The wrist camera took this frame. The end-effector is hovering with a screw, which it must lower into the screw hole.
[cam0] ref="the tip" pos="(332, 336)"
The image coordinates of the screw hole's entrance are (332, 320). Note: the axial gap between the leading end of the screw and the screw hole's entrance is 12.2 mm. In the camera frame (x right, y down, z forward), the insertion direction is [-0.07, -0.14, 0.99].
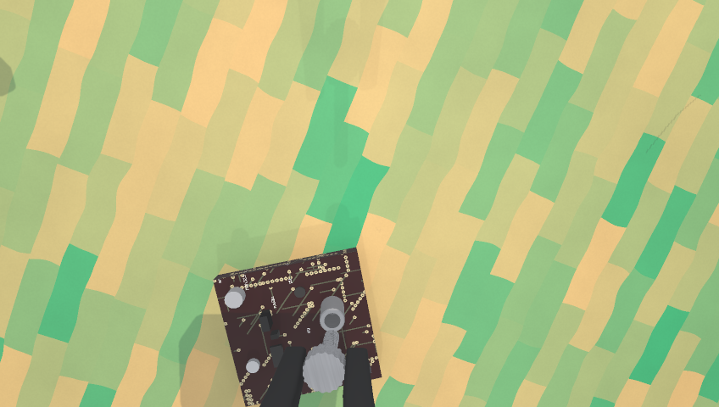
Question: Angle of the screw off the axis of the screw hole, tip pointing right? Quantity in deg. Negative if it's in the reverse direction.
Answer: 6

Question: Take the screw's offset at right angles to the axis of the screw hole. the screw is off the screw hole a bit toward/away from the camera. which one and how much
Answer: away, 1 mm

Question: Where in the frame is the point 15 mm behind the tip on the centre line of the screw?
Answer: (327, 356)

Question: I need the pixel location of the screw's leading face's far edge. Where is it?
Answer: (331, 343)

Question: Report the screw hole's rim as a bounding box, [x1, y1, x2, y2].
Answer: [324, 313, 340, 328]

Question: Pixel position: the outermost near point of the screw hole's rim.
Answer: (332, 313)

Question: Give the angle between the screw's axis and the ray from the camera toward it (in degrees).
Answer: 28 degrees

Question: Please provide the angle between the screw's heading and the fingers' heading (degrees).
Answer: 15 degrees

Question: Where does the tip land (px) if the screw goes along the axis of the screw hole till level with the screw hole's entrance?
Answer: (332, 322)

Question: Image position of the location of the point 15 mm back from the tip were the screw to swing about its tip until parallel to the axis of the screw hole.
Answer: (331, 357)
